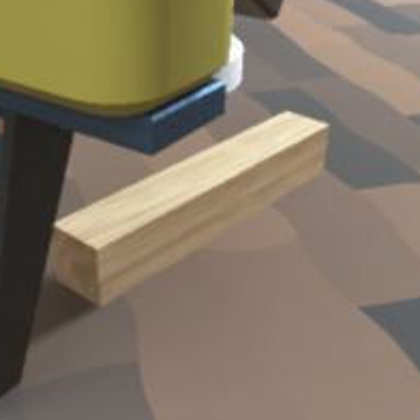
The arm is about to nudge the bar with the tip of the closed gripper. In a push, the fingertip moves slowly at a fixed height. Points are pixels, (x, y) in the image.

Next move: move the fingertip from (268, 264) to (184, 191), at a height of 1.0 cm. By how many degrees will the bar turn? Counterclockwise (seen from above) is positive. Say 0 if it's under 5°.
-19
